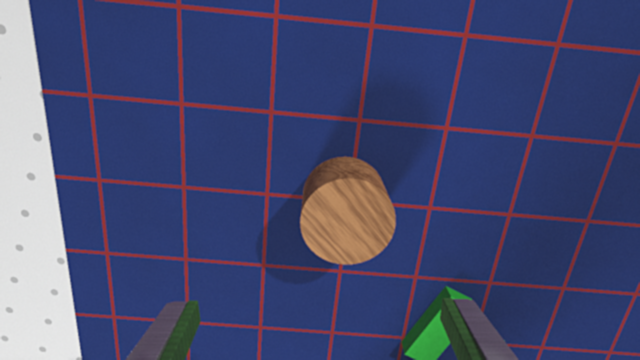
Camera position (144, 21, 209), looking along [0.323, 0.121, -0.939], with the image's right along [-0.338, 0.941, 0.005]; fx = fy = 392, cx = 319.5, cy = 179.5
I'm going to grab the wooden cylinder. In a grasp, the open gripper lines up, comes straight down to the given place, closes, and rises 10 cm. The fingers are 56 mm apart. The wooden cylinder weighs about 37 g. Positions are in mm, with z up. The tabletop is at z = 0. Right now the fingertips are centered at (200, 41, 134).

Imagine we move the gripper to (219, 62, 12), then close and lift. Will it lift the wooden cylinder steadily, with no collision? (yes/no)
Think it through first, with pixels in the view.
Open fingertips: (290, 201) and (393, 200)
Their height above the table: 12 mm
Way in: clear.
The fingers overlap it by 23 mm from their tips.
Width at the pads: 46 mm
Once gripped, the pads press on it head-on.
Weight: about 37 g
Center of mass: (345, 208), 2 mm horizontally from the middle of where it's gripped
The pads can hold that.
Answer: yes

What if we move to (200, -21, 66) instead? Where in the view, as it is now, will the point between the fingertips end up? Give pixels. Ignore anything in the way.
(161, 145)

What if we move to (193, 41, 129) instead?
(330, 272)

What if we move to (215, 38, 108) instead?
(292, 289)

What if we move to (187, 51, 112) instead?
(369, 230)

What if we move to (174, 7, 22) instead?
(268, 91)

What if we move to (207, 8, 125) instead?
(184, 272)

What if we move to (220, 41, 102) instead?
(298, 292)
